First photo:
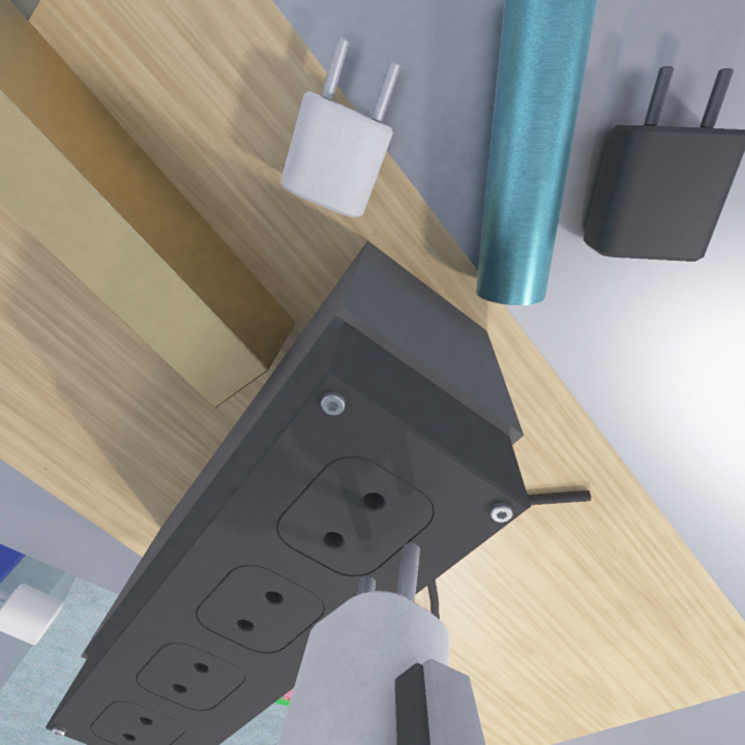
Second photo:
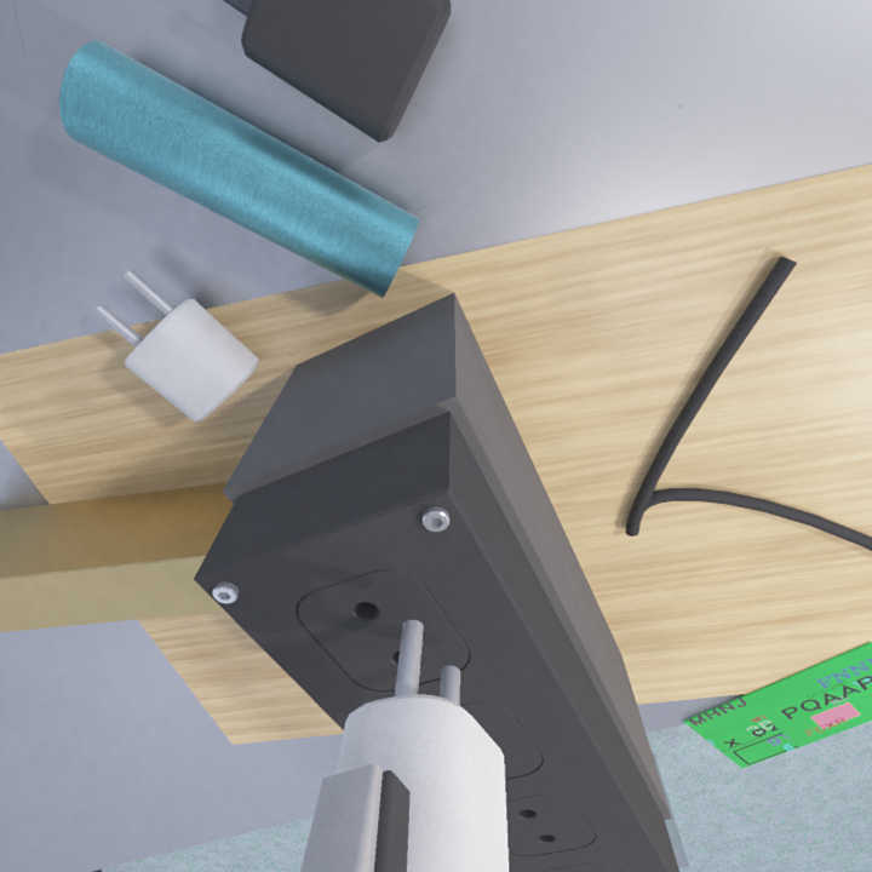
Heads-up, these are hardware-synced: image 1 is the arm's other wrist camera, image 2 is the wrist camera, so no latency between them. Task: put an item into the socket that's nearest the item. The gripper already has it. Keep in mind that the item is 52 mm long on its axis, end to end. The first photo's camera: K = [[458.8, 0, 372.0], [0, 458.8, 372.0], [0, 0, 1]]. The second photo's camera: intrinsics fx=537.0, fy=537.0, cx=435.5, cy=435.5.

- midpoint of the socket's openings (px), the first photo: [352, 521]
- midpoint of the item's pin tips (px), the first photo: [389, 564]
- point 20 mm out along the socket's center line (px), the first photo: [342, 587]
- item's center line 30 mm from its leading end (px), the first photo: [369, 686]
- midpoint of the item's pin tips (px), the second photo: [432, 647]
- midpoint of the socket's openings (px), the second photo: [385, 636]
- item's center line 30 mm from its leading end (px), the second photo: [422, 802]
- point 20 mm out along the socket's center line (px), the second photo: [375, 718]
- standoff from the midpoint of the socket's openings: 6.9 mm
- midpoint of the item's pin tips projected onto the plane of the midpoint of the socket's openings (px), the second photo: [433, 622]
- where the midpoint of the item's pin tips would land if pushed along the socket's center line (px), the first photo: [390, 543]

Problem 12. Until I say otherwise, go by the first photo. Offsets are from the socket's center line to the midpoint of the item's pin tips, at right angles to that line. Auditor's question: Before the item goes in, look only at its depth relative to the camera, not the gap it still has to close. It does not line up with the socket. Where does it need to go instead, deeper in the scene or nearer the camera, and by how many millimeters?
Nearer the camera, 6.7 mm

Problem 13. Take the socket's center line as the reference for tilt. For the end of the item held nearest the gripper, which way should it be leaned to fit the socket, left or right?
right

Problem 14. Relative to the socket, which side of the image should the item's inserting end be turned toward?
Left

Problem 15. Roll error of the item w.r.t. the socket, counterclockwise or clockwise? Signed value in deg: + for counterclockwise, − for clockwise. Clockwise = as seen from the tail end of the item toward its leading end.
0.0

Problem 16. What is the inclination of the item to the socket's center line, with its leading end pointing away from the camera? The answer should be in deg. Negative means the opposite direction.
-1.3

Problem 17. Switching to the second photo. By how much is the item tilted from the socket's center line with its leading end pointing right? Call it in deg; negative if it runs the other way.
1.3

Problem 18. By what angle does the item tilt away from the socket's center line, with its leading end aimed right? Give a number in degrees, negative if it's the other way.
1.3
